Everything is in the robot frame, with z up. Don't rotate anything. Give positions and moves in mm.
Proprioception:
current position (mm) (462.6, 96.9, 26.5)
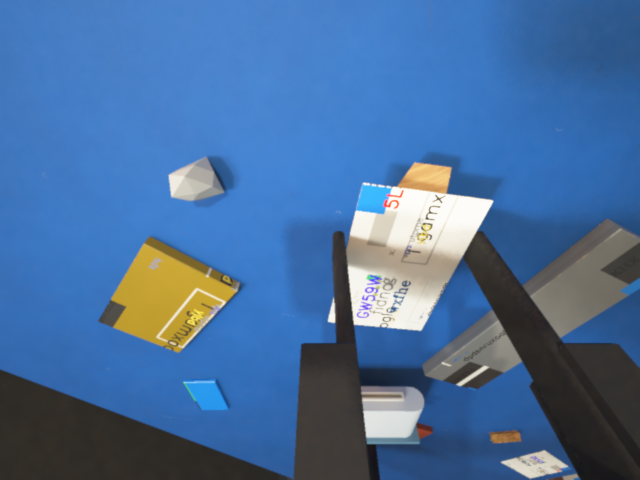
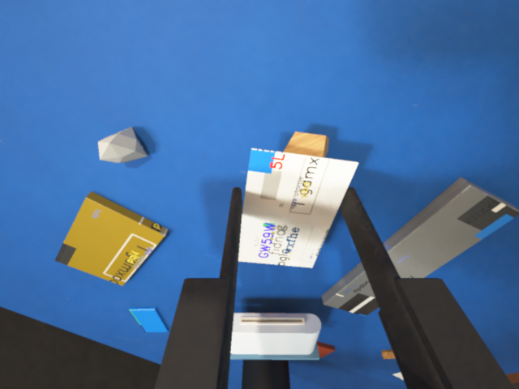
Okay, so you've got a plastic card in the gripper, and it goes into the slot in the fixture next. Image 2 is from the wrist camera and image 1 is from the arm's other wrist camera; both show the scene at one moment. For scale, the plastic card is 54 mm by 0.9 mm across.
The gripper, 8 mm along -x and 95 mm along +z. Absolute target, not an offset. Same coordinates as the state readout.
(454.6, 96.9, 121.5)
